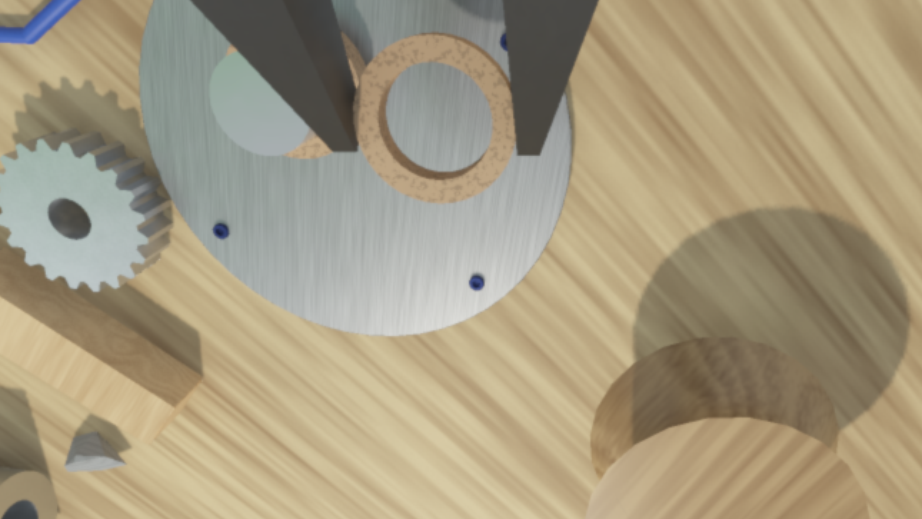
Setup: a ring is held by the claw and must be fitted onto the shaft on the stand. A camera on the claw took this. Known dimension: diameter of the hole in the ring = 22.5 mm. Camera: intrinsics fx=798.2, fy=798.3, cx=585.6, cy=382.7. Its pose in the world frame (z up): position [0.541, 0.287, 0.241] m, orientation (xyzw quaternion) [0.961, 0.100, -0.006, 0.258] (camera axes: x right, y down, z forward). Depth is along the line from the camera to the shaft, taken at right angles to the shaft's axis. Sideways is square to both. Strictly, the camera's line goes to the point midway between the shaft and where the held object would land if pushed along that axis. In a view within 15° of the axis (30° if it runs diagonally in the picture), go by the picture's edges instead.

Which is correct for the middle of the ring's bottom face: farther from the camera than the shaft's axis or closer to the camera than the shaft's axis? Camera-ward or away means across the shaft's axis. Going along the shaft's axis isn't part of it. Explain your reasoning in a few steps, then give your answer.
Leading end at (441, 116), shaft at (260, 104)
Gap along the axis ≈ 4.4 mm
Pushed straight on, it lands at (445, 112)
Its miss has a component of 150.5 px closer to the camera
Scale that way ≈ 4.37 px/mm
Offset = 150.5 / 4.37 = 34.4 mm
Final answer: closer
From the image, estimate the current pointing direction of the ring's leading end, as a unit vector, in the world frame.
[-0.08, -0.07, -0.99]
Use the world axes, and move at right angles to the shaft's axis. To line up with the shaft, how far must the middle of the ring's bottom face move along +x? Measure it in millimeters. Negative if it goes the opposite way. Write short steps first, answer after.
Move down in the image ≈ -20.3 mm, along [0.64, -0.77, 0.00]
Move farther from the camera ≈ 34.4 mm, along [-0.77, -0.64, 0.00]
x: -20.3 × 0.64 + 34.4 × -0.77 = -39.5 mm
Final answer: -39.5
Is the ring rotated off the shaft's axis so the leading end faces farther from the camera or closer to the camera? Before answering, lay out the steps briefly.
If it were straight, the ring would be seen about 17° from end-on
It's seen about 12° from end-on
Its back end leans 17 - 12 = 5° closer to the camera, so its leading end points farther from the camera
Final answer: farther
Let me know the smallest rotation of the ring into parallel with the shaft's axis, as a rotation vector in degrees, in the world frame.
[4, -4, 0]
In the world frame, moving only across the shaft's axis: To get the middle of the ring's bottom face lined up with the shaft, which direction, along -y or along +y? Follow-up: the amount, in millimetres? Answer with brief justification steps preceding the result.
Move down in the image ≈ -20.3 mm, along [0.64, -0.77, 0.00]
Move farther from the camera ≈ 34.4 mm, along [-0.77, -0.64, 0.00]
y: -20.3 × -0.77 + 34.4 × -0.64 = -6.4 mm
Final answer: 6.4 mm -y
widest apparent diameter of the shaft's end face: 115 px
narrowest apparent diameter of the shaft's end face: 92 px
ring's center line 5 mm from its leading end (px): (437, 120)
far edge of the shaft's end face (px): (222, 129)
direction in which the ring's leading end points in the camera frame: [-0.03, -0.45, 0.89]
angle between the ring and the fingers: 47°
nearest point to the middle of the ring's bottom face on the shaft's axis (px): (251, 108)
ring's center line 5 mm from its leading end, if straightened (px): (435, 121)
